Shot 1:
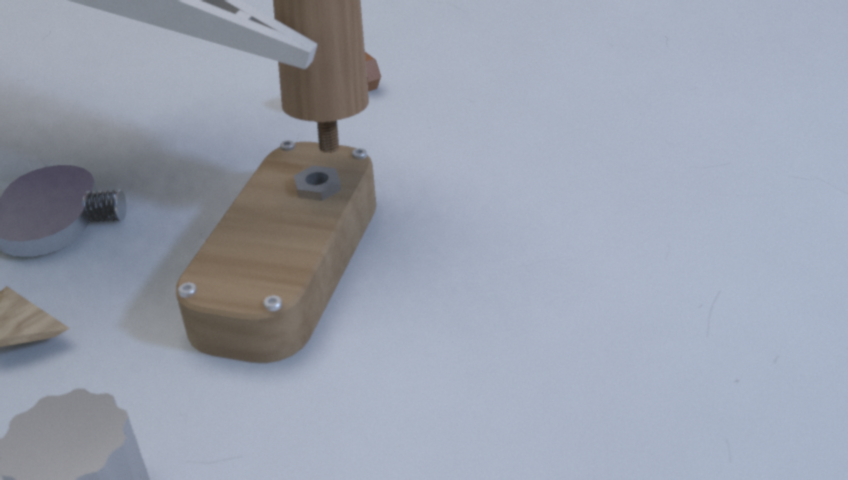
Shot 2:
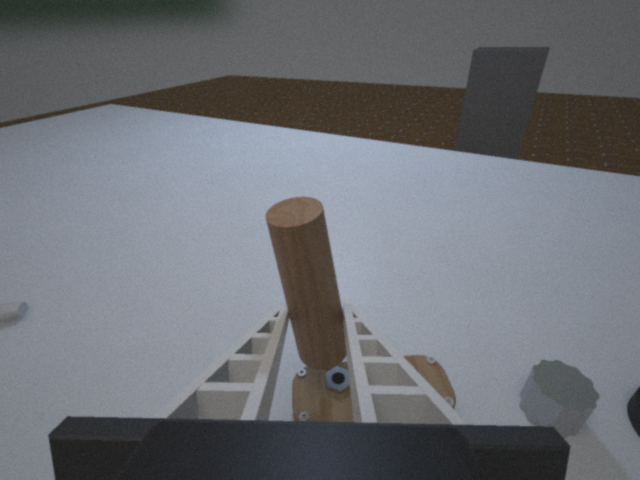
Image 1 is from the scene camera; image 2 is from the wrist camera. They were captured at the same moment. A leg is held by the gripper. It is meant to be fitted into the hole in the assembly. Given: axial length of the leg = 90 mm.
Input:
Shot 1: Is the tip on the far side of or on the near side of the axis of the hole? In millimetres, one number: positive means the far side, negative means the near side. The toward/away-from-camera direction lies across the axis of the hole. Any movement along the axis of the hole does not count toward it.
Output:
3.7

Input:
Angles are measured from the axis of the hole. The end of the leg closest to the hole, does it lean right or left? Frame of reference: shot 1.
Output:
It leans left.

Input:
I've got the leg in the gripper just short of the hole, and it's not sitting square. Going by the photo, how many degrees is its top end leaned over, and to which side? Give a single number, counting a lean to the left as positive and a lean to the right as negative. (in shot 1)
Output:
-2°

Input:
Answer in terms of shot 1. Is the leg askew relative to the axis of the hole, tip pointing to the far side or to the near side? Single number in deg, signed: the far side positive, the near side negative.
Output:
-6

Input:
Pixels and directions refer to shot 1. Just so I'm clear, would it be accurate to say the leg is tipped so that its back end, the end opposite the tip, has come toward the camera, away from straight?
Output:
No
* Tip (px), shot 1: (329, 148)
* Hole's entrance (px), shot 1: (316, 178)
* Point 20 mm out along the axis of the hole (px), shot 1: (308, 119)
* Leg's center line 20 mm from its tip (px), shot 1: (323, 84)
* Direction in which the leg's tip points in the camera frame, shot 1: [0.02, 0.85, 0.52]
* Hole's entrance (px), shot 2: (338, 378)
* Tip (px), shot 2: (327, 365)
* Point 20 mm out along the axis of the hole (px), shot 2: (338, 352)
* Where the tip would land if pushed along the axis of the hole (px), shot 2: (327, 374)
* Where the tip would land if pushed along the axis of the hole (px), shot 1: (331, 169)

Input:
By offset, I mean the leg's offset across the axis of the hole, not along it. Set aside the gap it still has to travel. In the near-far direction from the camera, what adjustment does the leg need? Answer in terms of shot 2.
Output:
Move it nearer the camera.
